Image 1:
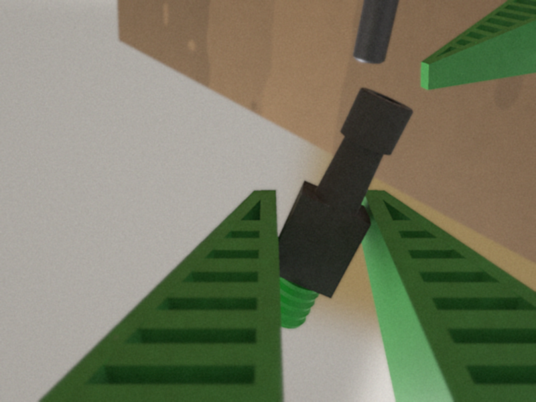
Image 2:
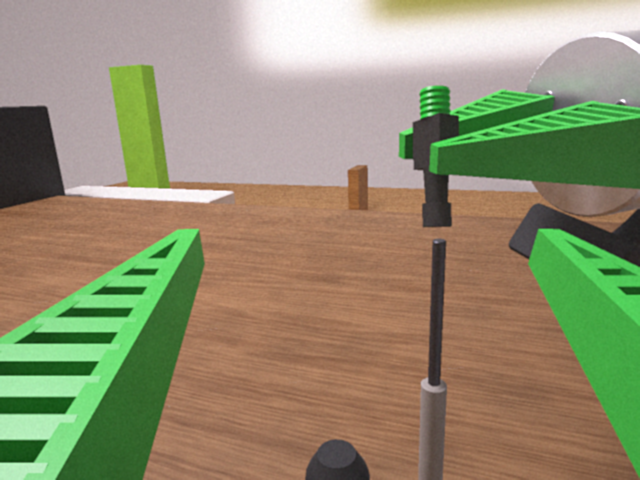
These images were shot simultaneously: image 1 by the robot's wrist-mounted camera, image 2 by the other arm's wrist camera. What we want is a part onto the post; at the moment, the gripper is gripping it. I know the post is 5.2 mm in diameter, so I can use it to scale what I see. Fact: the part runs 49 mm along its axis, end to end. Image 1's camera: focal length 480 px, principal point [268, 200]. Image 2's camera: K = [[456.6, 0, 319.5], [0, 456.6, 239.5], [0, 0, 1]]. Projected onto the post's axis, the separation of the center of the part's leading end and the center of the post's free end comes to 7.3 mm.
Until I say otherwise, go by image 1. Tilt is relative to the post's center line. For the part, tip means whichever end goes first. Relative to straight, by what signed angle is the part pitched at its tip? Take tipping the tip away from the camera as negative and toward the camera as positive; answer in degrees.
-10°
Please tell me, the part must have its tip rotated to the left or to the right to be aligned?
To the left.
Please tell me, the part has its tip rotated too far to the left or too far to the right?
Too far to the right.
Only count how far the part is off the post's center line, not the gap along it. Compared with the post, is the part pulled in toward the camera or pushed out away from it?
Pushed out
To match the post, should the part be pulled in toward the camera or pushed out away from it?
Pulled in
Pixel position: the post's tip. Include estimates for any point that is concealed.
[368, 60]
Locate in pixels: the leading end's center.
[387, 98]
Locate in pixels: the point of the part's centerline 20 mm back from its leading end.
[339, 195]
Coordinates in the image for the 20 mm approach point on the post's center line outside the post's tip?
[344, 171]
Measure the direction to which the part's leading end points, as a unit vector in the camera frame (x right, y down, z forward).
[0.37, -0.85, -0.36]
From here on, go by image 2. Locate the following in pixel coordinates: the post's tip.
[439, 240]
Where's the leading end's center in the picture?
[437, 227]
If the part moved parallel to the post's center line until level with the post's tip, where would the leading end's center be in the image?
[436, 246]
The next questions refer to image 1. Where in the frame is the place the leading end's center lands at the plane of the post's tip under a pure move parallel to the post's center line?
[397, 56]
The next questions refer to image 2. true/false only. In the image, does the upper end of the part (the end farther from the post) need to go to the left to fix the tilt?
false
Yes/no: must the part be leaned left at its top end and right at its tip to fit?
no
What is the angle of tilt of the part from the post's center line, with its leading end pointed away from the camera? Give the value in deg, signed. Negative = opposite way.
-16
